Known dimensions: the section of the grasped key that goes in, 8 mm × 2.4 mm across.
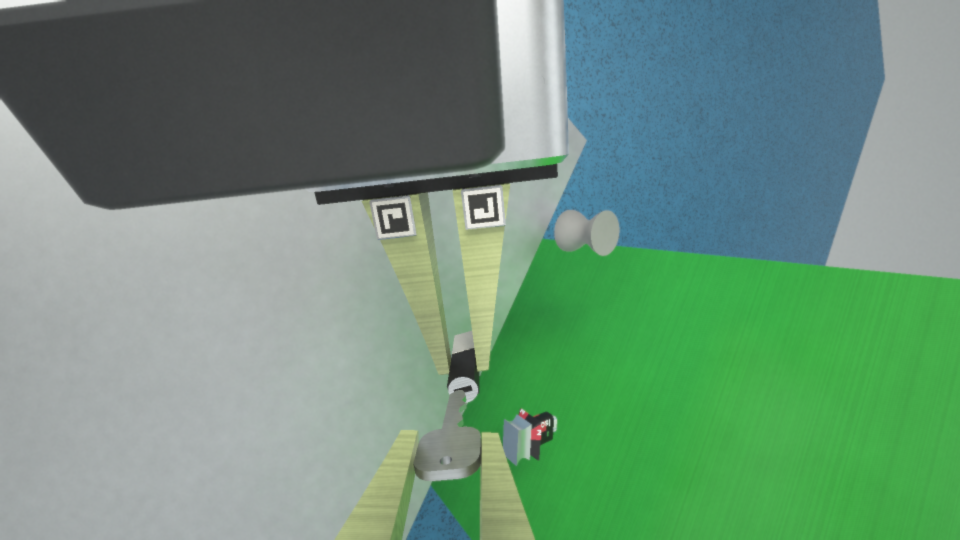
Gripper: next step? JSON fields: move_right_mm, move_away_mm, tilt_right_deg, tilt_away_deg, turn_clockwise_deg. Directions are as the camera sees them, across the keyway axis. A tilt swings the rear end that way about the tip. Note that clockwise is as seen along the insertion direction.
{"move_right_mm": 1.5, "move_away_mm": 3.4, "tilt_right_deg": 2, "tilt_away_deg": 7, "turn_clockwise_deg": -10}
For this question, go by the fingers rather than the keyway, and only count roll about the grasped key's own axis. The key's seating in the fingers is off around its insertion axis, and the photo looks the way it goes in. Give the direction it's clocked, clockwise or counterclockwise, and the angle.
counterclockwise, 9°
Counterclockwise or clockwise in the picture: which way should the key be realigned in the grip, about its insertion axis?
clockwise
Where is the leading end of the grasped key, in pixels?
(459, 392)
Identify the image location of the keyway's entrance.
(463, 390)
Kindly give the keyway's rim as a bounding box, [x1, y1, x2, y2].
[453, 384, 472, 395]
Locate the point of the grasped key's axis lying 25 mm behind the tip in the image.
(453, 425)
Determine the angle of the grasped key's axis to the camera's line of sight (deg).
29
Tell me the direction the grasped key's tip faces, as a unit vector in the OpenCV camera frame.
[0.04, -0.17, 0.99]
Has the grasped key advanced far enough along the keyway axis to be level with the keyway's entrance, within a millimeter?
No
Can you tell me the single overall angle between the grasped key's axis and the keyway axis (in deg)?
7
